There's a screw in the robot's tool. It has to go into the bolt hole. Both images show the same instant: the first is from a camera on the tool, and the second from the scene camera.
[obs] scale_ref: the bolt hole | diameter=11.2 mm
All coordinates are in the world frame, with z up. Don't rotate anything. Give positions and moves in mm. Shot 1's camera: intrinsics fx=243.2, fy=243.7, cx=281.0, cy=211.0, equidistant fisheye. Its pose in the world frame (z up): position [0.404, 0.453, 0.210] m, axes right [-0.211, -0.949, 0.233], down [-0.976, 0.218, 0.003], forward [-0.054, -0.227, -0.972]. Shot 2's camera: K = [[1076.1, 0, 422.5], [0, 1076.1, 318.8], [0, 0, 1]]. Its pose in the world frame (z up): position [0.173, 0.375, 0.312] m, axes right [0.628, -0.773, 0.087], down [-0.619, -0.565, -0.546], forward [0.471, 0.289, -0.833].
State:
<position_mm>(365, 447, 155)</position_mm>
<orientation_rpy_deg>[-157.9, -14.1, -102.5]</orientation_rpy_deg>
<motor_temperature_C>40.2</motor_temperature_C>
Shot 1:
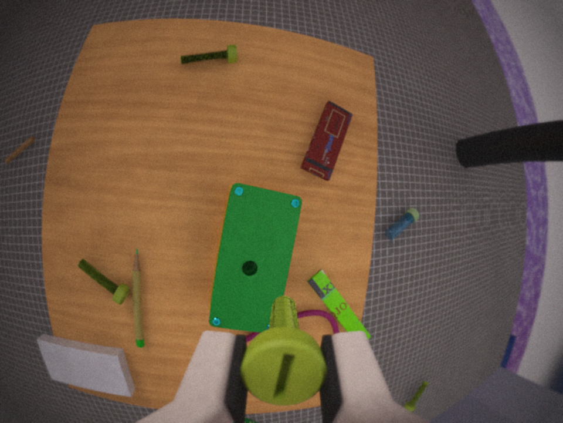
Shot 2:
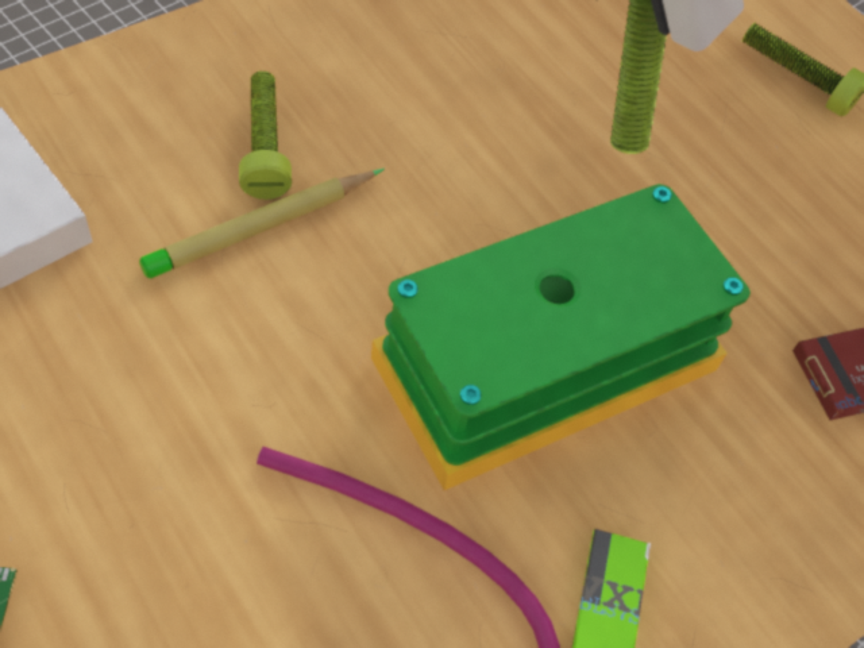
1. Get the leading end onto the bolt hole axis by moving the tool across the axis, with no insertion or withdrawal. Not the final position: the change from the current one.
(1, 6, 0)
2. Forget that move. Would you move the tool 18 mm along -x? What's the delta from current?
(-18, 0, 0)
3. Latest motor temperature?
40.2 C
